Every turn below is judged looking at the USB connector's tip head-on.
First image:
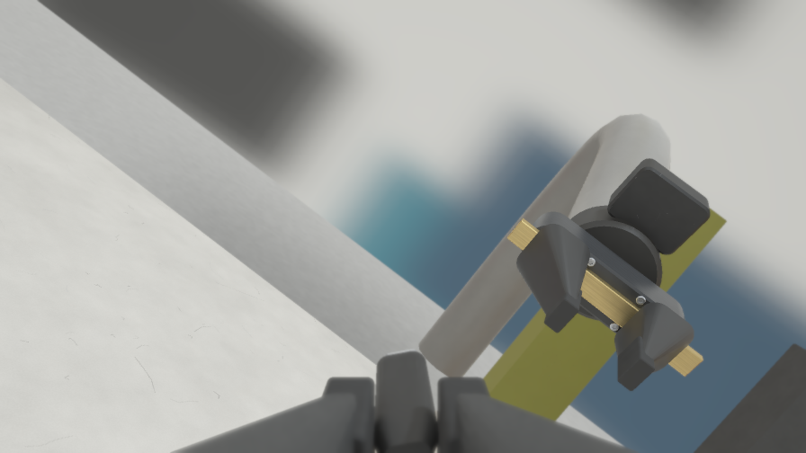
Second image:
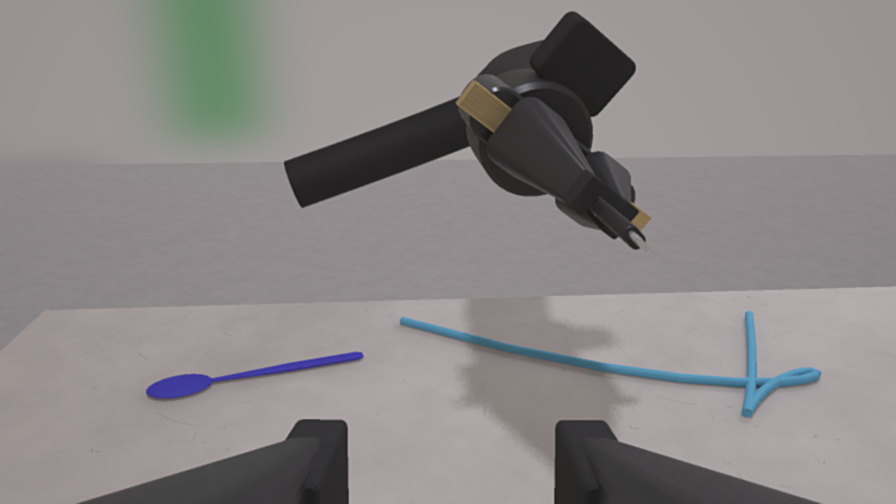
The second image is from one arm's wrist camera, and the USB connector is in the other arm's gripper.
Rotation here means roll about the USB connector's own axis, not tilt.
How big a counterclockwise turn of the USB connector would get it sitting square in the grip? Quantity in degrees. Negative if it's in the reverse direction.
10
